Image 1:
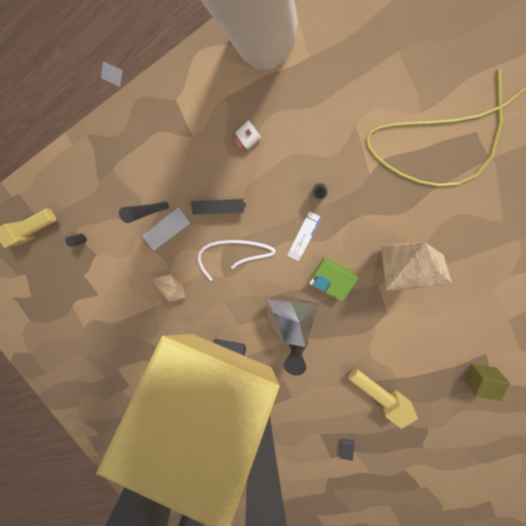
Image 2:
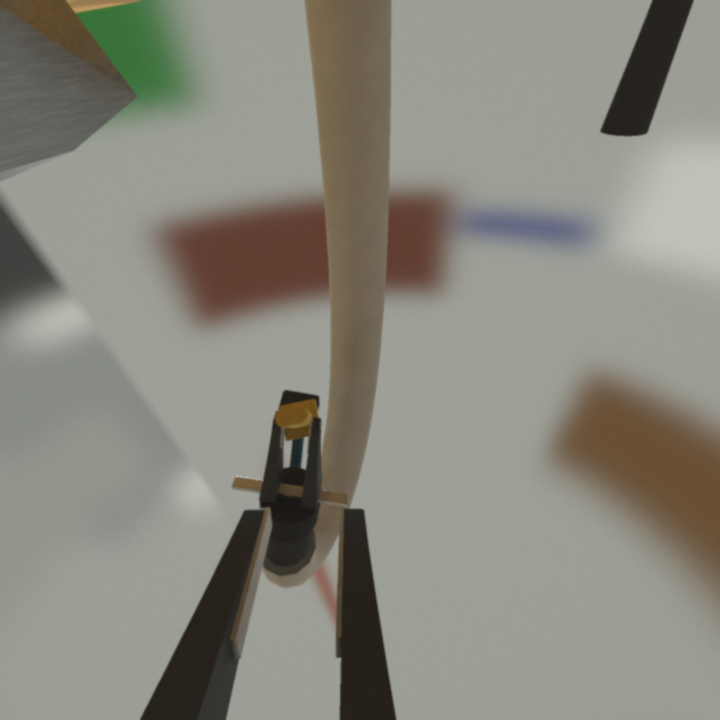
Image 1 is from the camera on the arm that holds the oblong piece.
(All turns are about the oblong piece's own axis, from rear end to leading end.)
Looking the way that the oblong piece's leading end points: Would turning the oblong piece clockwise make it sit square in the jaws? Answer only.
No
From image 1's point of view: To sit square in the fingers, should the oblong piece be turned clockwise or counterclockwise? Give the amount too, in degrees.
22° counterclockwise
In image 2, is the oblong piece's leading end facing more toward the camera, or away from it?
Toward
